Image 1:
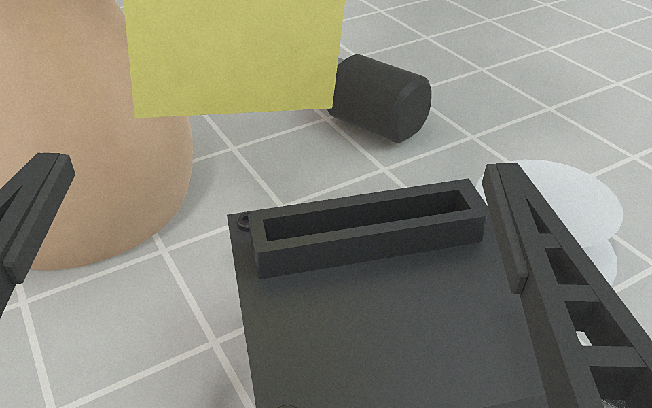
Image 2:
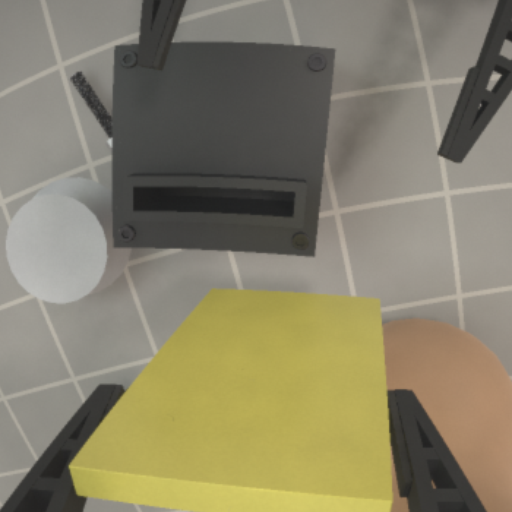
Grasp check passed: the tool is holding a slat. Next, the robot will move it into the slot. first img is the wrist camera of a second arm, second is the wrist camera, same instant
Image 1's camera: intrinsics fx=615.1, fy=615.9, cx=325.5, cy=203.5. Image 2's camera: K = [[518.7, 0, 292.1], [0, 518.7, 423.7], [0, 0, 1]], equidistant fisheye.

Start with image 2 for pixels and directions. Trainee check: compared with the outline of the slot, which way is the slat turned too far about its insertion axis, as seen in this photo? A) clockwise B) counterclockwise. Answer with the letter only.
B
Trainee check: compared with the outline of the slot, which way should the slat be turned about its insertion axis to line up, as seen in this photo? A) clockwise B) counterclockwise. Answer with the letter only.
A
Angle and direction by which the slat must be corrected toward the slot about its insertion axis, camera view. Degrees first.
3° clockwise
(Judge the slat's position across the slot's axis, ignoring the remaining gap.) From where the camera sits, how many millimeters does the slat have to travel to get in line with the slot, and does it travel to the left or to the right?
26.4 mm, to the left
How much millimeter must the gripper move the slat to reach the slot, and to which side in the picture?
26.4 mm to the left
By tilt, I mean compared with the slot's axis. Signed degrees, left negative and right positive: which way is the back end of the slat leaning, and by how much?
-7°
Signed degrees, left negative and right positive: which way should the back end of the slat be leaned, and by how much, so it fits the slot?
+7°
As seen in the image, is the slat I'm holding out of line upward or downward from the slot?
downward
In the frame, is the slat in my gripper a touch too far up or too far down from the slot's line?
down
